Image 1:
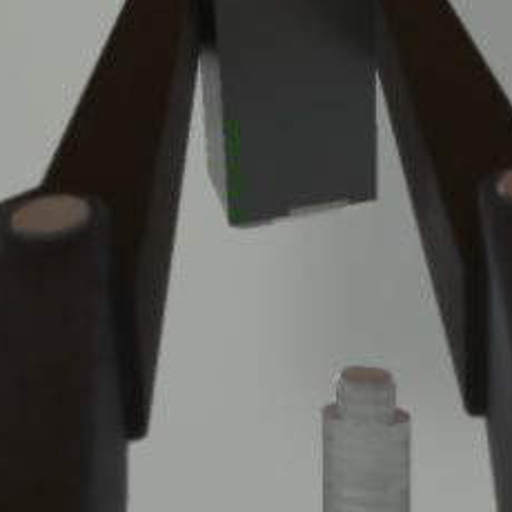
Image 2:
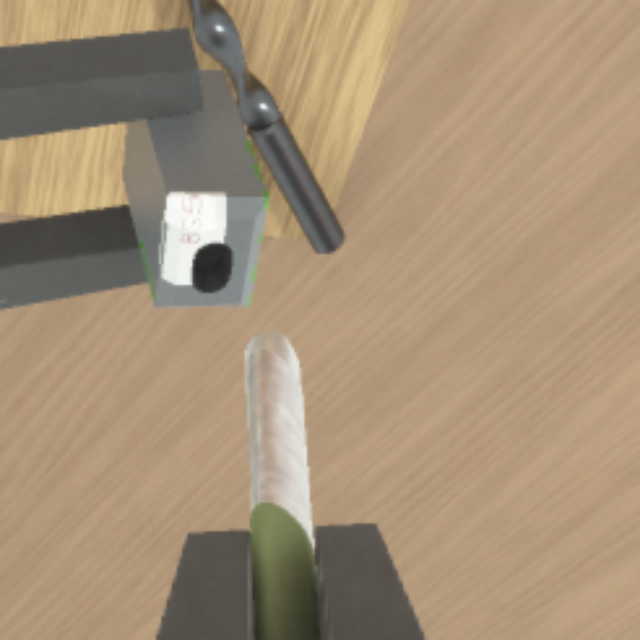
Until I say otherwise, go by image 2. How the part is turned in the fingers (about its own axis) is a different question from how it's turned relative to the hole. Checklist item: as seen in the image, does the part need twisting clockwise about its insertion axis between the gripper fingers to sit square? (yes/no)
Yes
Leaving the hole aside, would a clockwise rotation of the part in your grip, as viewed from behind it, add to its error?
No
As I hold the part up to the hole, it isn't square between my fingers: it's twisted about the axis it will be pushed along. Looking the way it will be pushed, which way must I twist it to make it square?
Clockwise
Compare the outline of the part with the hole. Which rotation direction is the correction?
Clockwise
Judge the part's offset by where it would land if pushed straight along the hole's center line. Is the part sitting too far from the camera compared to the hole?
No
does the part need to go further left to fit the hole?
yes
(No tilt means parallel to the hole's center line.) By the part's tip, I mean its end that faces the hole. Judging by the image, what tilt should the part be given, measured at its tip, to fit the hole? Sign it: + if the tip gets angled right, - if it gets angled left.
-10°
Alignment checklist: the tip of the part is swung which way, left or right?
right
